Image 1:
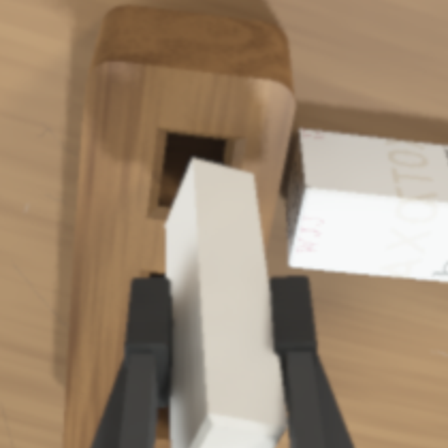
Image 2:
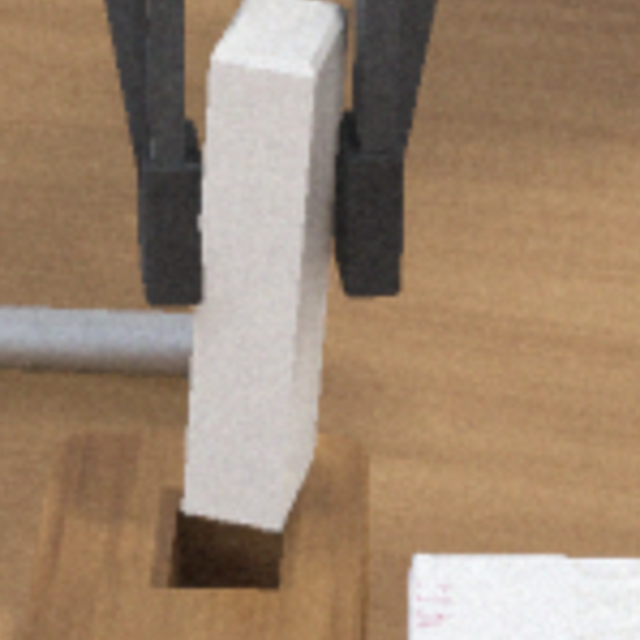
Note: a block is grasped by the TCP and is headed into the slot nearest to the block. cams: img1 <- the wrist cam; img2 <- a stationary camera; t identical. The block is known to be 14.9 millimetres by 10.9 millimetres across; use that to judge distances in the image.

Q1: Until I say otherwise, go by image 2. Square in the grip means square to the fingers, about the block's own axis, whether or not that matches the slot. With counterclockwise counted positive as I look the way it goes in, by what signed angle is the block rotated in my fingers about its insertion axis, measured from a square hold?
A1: -20°
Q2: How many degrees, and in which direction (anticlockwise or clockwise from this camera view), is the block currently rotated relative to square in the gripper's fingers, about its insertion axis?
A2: 20°, clockwise
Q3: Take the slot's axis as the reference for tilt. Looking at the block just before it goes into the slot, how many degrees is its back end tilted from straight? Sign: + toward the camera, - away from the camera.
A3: +2°
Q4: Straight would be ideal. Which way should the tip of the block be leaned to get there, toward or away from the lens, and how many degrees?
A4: Toward the lens, 2°
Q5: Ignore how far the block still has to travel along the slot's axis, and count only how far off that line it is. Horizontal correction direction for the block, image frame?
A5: left
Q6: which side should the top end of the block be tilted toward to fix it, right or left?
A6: left
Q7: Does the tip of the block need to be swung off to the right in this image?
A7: Yes.
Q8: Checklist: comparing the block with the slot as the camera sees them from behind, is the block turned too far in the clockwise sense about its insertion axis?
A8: Yes
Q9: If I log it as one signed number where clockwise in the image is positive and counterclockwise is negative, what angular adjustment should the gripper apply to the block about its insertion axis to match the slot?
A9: -12°
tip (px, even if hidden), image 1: (208, 196)
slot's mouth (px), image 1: (195, 179)
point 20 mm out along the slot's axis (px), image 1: (191, 248)
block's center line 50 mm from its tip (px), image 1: (225, 417)
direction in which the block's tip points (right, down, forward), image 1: [-0.06, -0.54, 0.84]
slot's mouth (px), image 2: (226, 538)
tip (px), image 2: (248, 490)
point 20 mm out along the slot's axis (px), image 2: (224, 383)
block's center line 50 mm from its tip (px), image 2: (276, 91)
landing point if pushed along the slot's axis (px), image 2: (249, 535)
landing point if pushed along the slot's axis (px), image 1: (209, 177)
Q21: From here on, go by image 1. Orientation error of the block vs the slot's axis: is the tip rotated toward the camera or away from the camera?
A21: toward
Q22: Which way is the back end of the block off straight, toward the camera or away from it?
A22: Away from the camera, by 2°.
